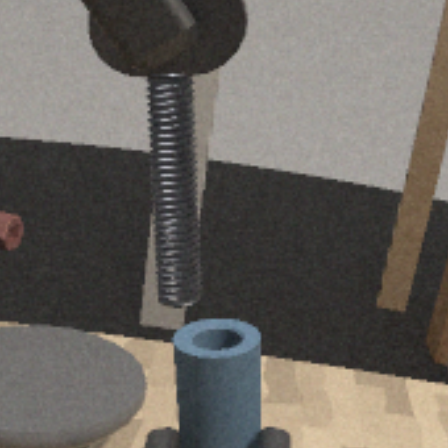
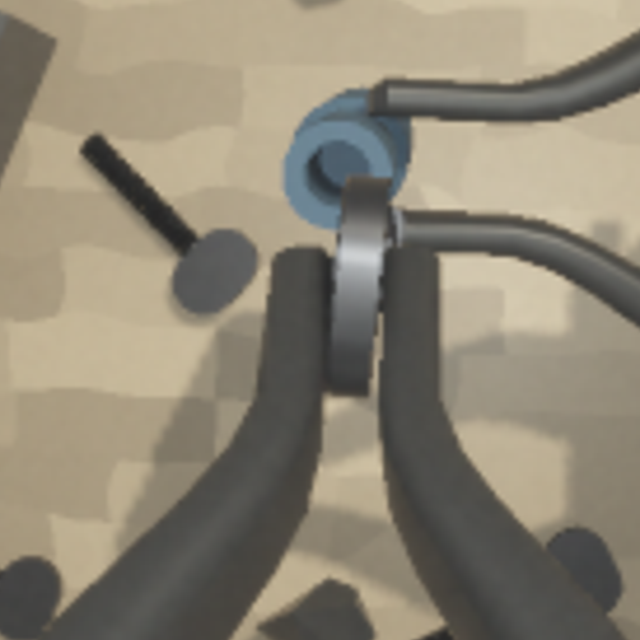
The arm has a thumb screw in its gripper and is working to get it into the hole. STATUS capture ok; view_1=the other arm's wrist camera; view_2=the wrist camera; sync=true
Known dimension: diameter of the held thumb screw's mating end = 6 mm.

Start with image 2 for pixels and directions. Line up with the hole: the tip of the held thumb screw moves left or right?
left
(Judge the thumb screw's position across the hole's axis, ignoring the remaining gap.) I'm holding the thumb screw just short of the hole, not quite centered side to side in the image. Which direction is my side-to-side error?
Rightward.
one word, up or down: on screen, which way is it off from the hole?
down
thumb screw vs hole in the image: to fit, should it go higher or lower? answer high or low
high
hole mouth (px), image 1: (216, 337)
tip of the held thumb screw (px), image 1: (179, 299)
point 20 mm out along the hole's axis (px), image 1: (212, 202)
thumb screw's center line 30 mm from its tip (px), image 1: (169, 73)
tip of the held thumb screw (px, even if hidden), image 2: (377, 226)
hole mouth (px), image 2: (336, 175)
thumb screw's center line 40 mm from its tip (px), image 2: (355, 295)
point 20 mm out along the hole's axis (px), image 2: (322, 196)
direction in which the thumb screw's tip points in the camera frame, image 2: [0.01, -0.17, 0.99]
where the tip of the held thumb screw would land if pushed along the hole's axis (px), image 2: (380, 216)
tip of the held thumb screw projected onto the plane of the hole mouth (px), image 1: (183, 354)
